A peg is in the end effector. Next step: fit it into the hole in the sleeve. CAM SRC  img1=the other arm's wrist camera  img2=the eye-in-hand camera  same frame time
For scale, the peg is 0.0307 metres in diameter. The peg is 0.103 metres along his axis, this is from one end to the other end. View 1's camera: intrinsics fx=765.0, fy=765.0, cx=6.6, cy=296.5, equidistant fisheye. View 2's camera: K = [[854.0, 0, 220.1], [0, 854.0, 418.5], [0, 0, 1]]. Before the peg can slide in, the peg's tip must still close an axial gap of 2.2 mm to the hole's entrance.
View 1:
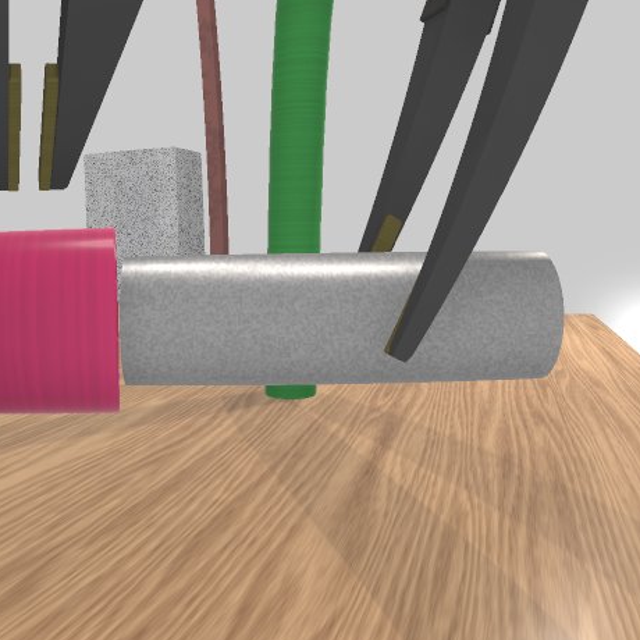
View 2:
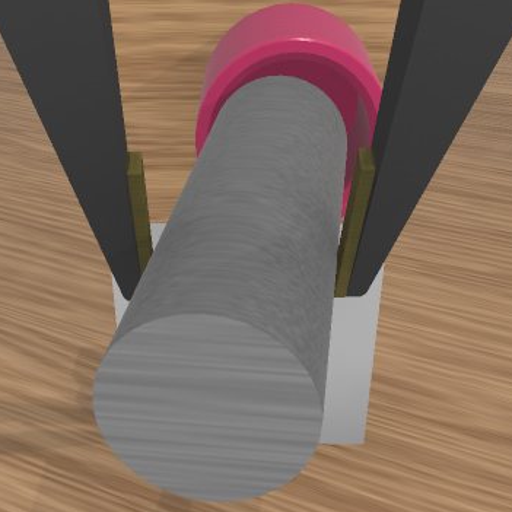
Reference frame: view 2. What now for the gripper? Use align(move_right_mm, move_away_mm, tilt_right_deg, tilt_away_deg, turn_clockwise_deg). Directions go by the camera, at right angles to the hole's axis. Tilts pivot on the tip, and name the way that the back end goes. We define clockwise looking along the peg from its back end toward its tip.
align(3.2, 0.5, 7, 1, 0)
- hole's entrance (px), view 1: (117, 320)
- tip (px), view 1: (127, 321)
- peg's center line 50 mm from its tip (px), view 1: (335, 318)
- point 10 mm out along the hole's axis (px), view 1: (158, 319)
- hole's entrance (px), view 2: (292, 142)
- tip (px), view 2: (278, 145)
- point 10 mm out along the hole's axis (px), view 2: (294, 158)
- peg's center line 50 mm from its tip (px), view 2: (252, 241)
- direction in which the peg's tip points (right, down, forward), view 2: [0.15, -0.60, 0.79]
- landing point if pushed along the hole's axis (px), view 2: (278, 142)
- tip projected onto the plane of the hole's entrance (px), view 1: (117, 321)
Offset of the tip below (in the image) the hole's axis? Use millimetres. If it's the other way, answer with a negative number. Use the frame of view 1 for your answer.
+0.3
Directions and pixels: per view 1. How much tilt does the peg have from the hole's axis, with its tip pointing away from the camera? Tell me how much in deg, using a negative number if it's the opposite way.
+7
